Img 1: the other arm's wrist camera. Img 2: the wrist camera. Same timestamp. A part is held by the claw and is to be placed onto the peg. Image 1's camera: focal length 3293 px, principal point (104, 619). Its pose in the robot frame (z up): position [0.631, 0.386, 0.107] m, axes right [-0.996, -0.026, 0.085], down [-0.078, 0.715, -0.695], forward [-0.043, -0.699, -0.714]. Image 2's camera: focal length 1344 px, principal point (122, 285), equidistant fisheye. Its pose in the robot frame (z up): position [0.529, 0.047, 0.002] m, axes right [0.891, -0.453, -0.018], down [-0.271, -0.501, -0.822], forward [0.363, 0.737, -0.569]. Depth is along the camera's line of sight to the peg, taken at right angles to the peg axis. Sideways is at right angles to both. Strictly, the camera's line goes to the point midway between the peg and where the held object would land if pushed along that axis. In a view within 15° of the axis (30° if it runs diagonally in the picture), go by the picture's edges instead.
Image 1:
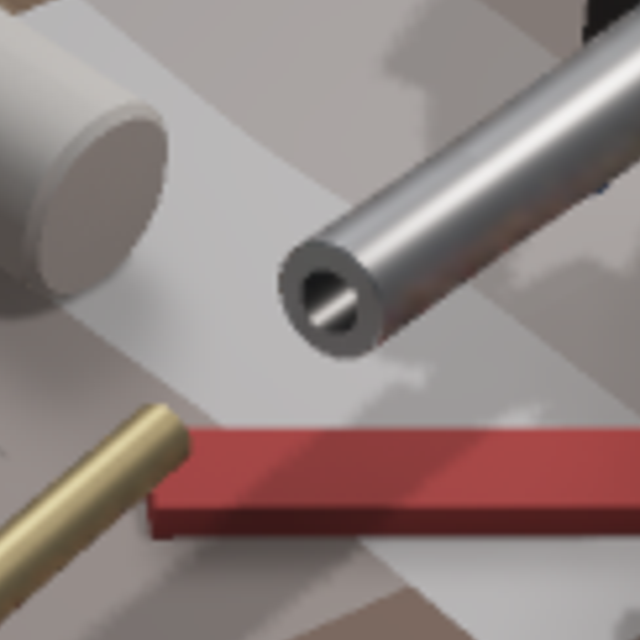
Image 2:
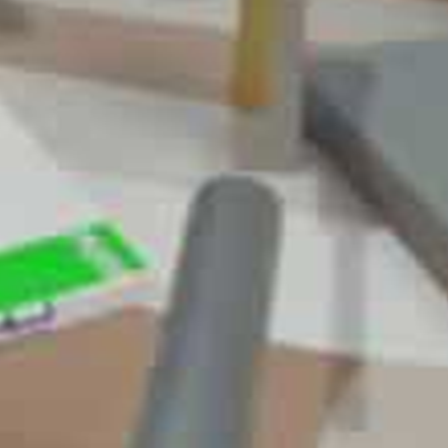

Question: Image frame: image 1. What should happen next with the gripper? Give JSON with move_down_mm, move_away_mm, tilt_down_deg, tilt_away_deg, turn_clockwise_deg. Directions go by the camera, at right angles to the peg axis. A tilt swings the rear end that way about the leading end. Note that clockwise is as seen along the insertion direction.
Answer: {"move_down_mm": -0.8, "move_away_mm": -2.3, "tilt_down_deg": -4, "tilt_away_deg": -3, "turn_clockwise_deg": 0}
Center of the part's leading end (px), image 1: (329, 302)
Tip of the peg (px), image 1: (163, 434)
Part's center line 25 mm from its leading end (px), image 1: (481, 195)
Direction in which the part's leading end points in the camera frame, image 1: [-0.61, 0.46, -0.64]
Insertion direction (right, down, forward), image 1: [-0.59, 0.54, -0.60]
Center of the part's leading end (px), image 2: (237, 212)
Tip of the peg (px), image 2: (248, 95)
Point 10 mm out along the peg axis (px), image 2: (243, 130)
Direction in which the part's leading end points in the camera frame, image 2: [0.18, -0.63, 0.76]
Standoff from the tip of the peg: 26.1 mm
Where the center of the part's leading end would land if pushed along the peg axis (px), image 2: (250, 111)
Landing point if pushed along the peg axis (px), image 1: (156, 452)
